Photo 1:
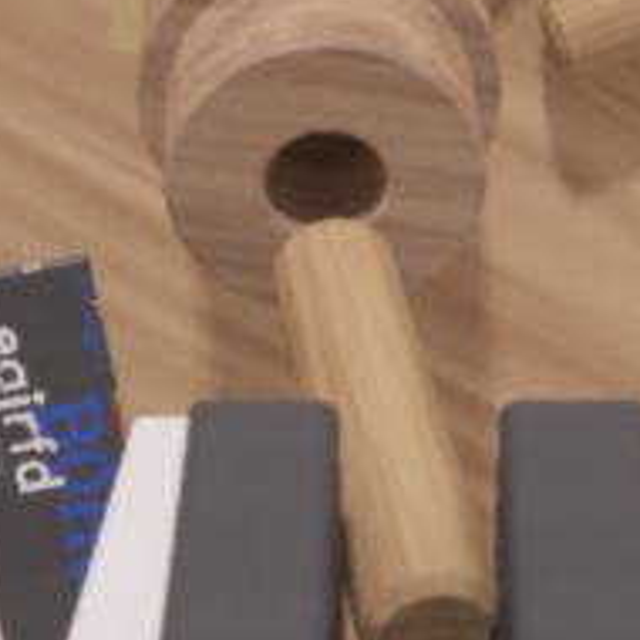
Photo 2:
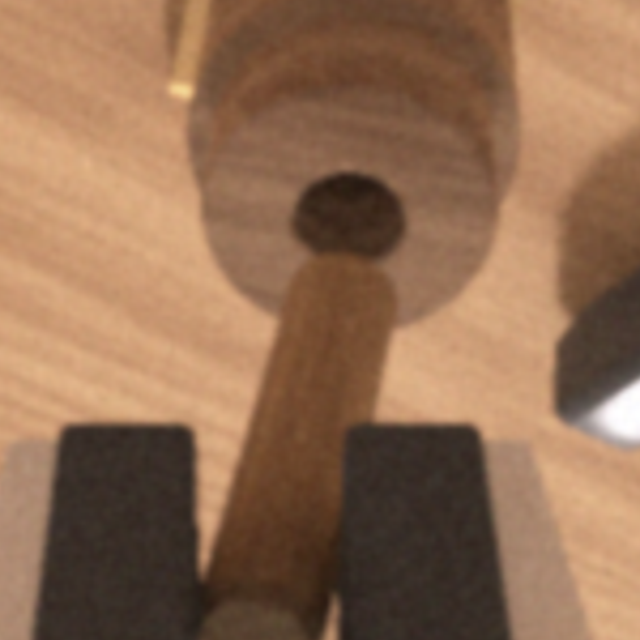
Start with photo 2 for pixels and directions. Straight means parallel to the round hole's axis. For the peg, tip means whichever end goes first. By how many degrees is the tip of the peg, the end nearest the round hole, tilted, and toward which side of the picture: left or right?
7° to the right

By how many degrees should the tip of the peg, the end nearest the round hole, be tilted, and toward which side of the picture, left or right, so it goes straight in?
7° to the left

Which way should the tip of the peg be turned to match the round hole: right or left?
Left
